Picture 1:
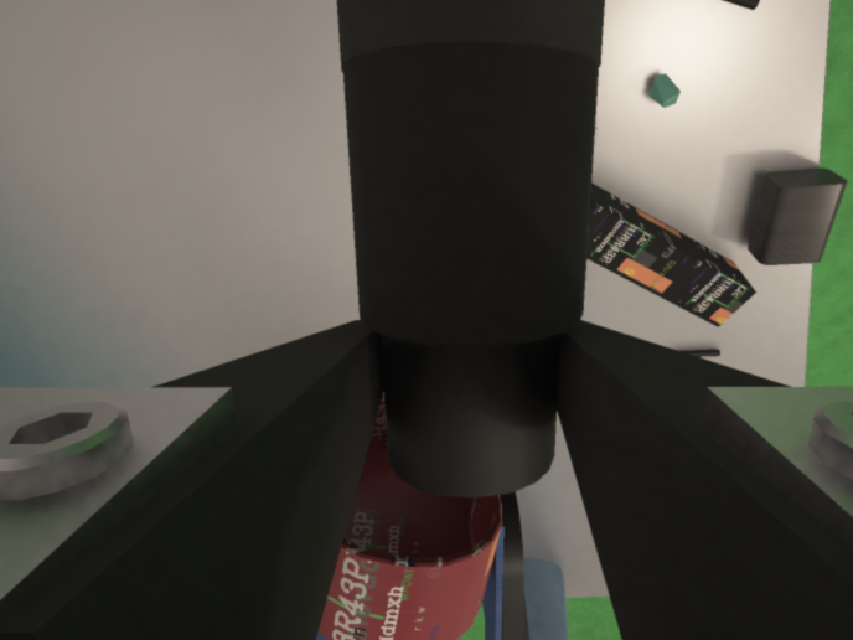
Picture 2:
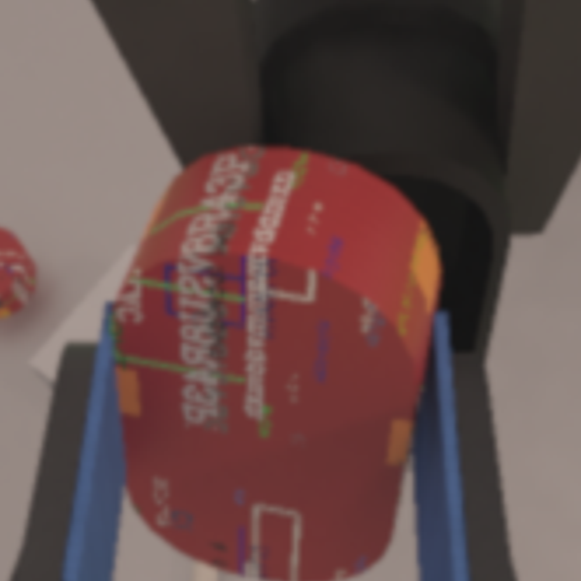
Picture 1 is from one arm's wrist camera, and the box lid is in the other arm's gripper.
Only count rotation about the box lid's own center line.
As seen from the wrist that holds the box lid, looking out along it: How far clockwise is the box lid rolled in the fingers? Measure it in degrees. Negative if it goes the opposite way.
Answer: 0
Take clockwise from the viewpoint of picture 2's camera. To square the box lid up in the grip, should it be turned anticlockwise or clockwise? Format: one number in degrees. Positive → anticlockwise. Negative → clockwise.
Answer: 0
